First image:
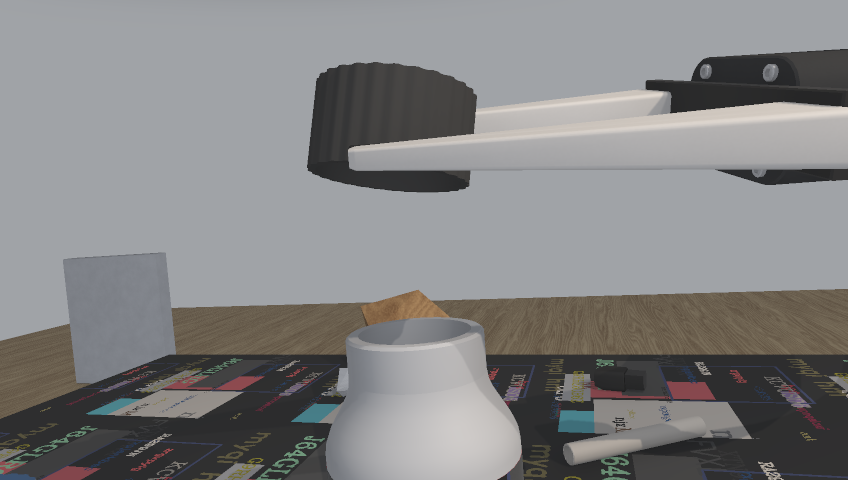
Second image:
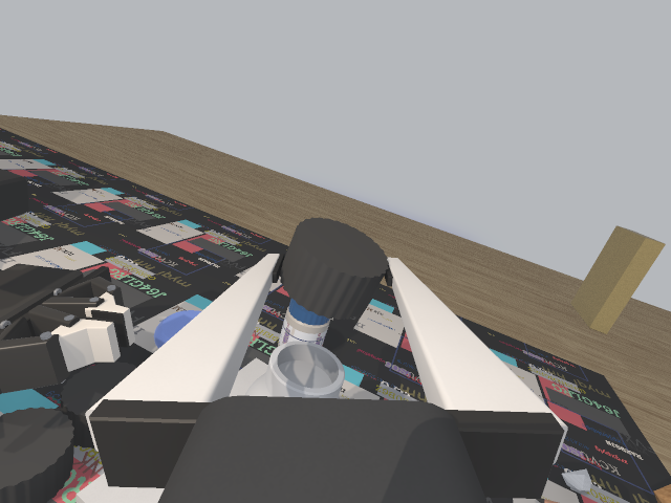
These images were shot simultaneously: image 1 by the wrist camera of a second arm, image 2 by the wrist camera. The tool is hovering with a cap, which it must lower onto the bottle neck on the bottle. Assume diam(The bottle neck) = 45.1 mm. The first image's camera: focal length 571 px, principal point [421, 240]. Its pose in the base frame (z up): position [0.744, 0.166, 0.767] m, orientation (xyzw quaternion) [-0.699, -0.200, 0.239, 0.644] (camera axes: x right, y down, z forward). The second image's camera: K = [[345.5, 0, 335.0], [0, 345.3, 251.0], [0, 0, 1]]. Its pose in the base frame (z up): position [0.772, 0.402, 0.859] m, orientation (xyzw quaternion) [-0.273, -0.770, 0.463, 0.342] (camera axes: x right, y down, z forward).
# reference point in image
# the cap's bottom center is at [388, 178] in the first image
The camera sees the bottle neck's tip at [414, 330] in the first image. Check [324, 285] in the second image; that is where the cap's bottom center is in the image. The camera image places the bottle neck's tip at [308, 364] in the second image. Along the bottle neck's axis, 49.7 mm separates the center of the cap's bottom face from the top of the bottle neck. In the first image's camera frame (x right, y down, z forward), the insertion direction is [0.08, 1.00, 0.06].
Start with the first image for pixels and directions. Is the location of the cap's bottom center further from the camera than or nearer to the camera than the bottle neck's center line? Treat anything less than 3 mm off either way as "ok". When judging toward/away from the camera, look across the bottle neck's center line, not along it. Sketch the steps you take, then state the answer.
The first image: bottom at [388, 178], bottle neck at [414, 330]
The second image: bottom at [324, 285], bottle neck at [308, 364]
Let g be the gap along the axis, d the offset away from the first image's camera, and s the offset to the right in the first image
s ≈ -4.4 mm
In the first image it looks 47.7 mm out along the axis: 0.98 g + 0.21 d = 47.7
In the second image it looks -4.7 mm across the axis (right is positive): 1.0 d + 0.1 s = -4.7
Solving: g = 49.6 mm, d = -4.3 mm
Final answer: Nearer
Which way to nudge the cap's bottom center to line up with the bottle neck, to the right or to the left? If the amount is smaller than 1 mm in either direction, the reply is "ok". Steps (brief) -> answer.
Bottom at [388, 178], bottle neck at [414, 330]
Gap along the axis ≈ 49.7 mm
Pushed straight on, it lands at [401, 334]
Its miss has a component of 13.7 px to the left
Scale that way ≈ 3.1 px/mm
Offset = 13.7 / 3.1 = 4.4 mm
Final answer: Right
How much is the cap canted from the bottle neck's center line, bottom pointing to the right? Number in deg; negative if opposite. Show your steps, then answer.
Bottom at [388, 178]
20 mm back along its center line: [394, 116]
If it were straight, that would be at [383, 114]
The difference has a component of 11.0 px to the right
At about 3.19 px/mm, that's 11.0 / 3.19 = 3.4 mm
Its top leans asin(3.4 / 20) = 10° that way, so its bottom points to the left
Final answer: -10
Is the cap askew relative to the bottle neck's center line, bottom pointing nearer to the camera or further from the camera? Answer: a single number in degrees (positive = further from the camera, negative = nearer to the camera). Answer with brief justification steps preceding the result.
If it were straight, the cap would be seen about 93° from end-on
It's seen about 100° from end-on
Its top leans 100 - 93 = 7° further from the camera, so its bottom points nearer to the camera
Final answer: -7
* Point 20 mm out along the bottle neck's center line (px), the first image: [409, 270]
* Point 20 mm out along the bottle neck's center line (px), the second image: [317, 336]
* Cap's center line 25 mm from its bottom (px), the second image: [341, 248]
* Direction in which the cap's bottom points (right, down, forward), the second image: [-0.37, 0.79, 0.48]
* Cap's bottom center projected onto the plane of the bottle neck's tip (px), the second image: [302, 357]
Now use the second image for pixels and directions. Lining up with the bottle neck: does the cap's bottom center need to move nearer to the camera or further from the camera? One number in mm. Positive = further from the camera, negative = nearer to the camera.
-4.0
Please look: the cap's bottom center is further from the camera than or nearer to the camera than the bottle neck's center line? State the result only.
Further
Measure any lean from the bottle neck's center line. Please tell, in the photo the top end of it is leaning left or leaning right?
right
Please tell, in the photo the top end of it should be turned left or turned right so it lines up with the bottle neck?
left
